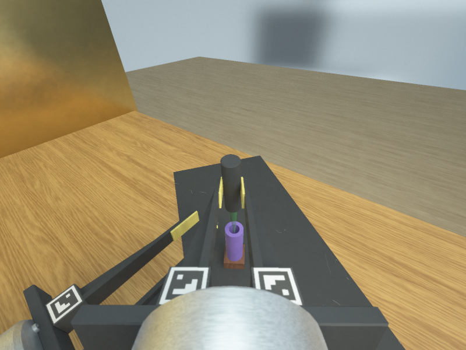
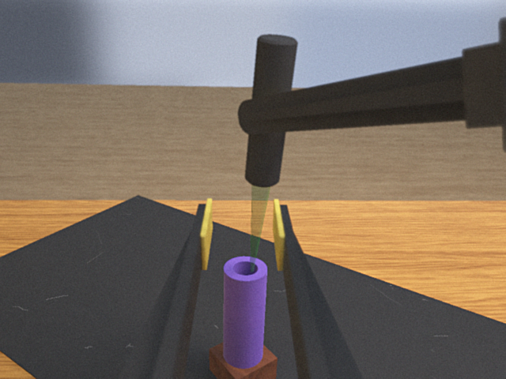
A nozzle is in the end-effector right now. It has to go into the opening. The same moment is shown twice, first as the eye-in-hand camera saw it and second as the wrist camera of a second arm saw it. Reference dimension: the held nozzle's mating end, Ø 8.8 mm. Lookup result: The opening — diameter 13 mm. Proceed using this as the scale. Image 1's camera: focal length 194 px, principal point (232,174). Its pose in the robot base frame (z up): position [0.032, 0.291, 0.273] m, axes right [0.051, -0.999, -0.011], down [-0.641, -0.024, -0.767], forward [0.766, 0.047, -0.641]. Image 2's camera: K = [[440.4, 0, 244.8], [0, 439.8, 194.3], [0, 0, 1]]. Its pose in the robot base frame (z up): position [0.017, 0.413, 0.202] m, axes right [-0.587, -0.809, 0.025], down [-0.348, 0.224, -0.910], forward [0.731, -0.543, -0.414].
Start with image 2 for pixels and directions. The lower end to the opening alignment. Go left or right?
Left

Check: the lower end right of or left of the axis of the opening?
Right

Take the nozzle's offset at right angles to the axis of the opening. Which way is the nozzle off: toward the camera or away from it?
Toward the camera, 3.7 mm.

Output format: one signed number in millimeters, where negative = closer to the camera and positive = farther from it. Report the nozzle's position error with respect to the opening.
-3.7

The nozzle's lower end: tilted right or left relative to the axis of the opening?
Left

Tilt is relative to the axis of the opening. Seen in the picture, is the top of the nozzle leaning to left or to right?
right

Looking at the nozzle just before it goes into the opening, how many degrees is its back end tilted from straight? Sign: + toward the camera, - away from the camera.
+5°
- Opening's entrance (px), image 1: (234,229)
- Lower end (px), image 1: (234,232)
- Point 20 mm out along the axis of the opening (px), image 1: (234,218)
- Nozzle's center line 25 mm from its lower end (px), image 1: (233,221)
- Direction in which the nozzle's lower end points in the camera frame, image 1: [0.03, 0.69, 0.72]
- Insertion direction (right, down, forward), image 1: [0.01, 0.77, 0.64]
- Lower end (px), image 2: (251,271)
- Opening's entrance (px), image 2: (245,268)
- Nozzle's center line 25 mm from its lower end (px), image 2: (256,230)
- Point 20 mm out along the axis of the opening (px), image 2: (246,234)
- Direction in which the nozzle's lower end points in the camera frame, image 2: [-0.08, 0.86, 0.50]
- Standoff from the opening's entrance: 0.9 mm
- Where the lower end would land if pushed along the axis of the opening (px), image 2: (251,272)
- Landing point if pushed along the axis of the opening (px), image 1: (234,232)

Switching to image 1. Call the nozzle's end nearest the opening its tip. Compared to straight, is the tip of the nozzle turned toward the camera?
No

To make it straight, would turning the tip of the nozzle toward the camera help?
Yes

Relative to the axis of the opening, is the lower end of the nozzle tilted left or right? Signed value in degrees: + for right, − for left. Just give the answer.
1

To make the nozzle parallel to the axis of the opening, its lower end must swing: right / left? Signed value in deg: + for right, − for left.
-1
